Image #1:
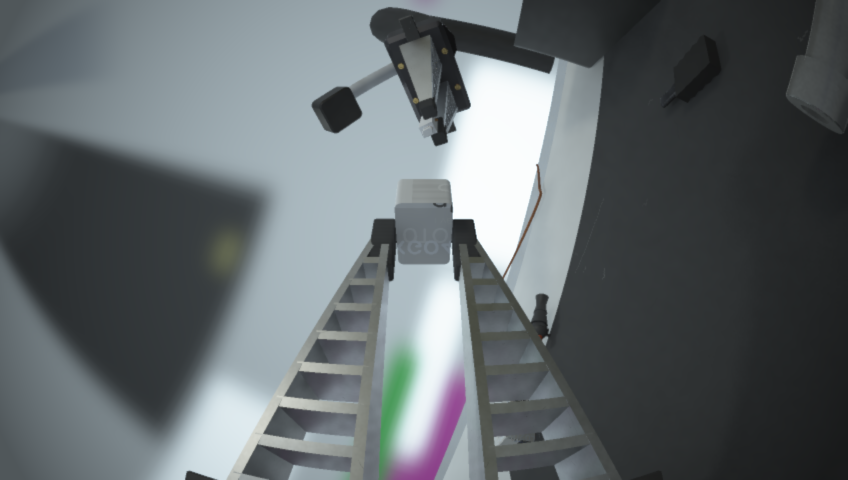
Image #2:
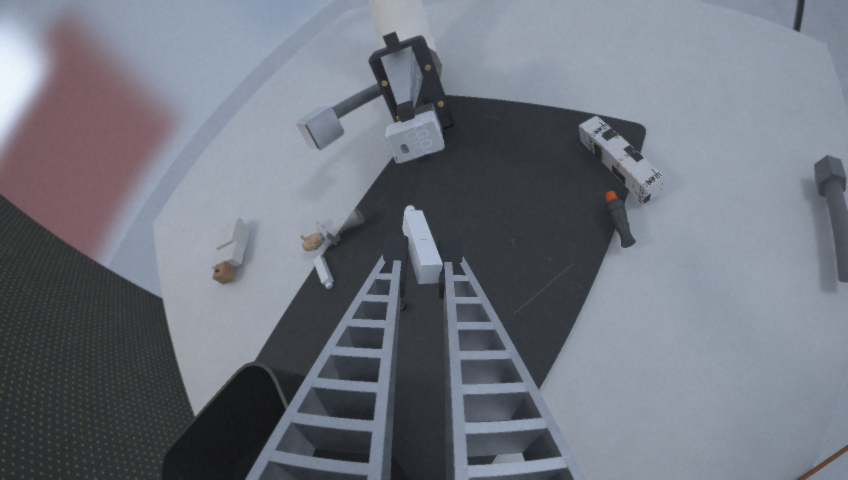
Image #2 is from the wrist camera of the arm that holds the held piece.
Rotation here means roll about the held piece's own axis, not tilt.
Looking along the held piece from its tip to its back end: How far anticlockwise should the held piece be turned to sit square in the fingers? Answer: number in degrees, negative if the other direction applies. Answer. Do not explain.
-7

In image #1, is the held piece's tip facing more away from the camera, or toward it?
Toward

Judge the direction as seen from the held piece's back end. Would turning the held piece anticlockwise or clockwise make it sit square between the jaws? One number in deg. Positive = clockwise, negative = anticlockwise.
-7
